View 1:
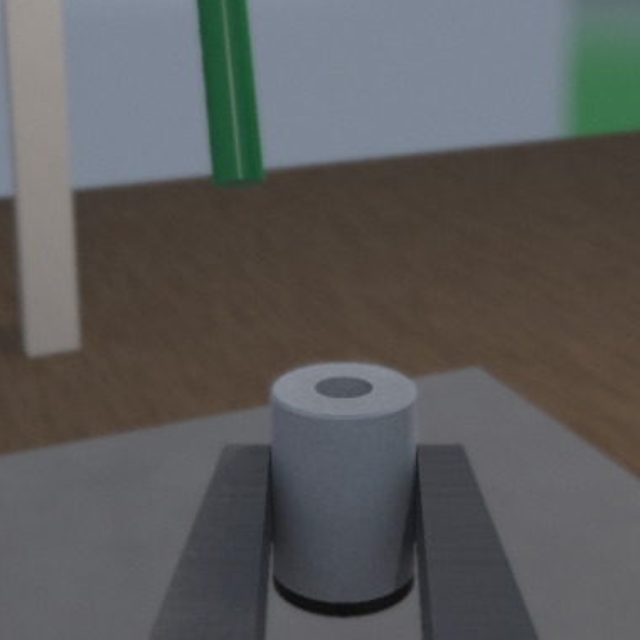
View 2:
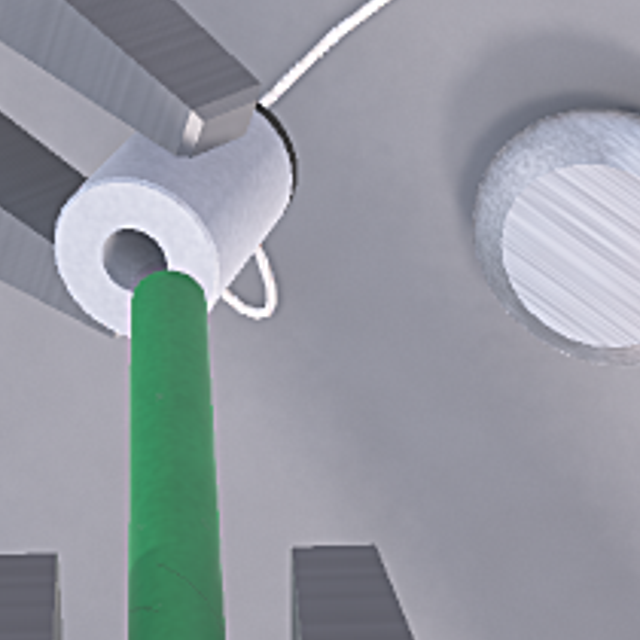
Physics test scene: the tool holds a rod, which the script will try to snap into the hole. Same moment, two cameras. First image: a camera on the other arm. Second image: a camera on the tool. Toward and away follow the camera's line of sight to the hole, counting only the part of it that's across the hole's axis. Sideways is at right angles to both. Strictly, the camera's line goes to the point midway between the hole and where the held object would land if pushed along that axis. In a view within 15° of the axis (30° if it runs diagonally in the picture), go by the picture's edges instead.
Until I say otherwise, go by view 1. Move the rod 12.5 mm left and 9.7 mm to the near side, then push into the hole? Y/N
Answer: No. That move goes the wrong way. Swing the rod's rear end 5 degrees right and 21 degrees to the near side, pivoting on its tip. Shift the rod 12.5 mm right and 9.7 mm to the near side. Then slide it straight in.

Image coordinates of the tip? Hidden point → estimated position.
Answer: (238, 183)

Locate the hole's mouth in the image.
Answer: (343, 387)

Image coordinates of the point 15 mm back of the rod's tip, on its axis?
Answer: (227, 66)

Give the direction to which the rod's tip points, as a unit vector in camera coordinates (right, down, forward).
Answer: [0.11, 0.97, -0.20]

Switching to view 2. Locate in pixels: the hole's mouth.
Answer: (134, 261)

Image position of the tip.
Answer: (168, 303)

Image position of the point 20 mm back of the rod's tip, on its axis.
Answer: (171, 431)

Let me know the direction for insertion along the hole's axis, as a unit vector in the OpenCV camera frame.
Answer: [0.36, -0.32, 0.88]

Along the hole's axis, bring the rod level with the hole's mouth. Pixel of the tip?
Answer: (257, 192)

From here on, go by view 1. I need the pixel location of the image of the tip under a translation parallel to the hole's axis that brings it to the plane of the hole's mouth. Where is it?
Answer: (241, 360)

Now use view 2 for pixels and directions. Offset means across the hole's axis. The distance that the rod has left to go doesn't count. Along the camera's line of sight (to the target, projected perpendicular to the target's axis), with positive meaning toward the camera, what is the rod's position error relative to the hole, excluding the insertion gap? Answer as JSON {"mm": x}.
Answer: {"mm": 15.0}
